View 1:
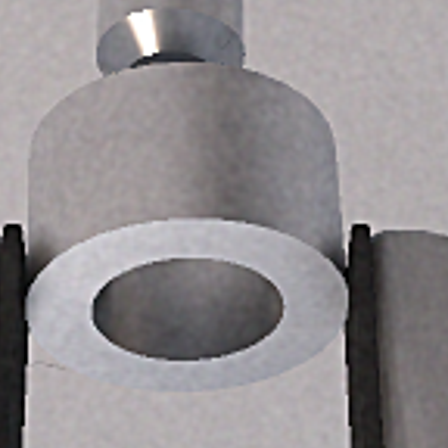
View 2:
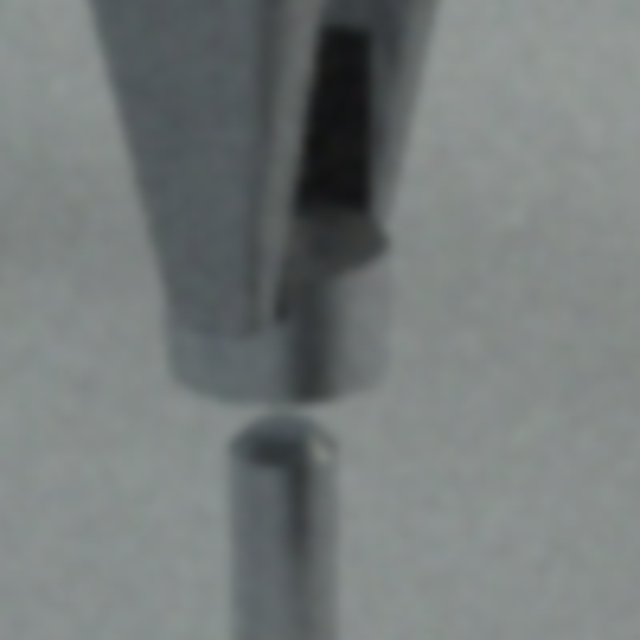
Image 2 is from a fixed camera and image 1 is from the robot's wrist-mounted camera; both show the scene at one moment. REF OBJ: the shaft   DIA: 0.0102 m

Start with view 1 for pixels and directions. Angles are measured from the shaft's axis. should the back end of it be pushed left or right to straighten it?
left

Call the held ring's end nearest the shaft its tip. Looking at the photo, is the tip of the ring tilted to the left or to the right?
To the left.

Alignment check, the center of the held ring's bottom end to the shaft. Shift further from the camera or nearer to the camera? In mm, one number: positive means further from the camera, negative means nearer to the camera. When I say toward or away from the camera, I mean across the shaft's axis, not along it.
-0.2

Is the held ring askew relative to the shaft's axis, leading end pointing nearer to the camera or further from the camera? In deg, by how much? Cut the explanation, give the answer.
Further, 1 degree
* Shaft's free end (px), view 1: (170, 79)
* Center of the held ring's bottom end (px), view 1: (182, 156)
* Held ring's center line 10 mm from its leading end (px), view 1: (186, 283)
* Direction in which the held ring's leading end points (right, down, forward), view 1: [-0.03, -0.83, 0.56]
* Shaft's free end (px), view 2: (283, 426)
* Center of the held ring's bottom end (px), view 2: (277, 364)
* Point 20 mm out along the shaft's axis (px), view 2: (281, 218)
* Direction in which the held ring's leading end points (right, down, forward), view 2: [0.02, 0.94, 0.33]
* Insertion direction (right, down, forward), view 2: [0.03, 0.95, 0.30]
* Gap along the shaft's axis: 6.2 mm
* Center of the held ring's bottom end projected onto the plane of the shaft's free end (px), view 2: (277, 428)
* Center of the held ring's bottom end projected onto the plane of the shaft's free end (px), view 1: (182, 81)
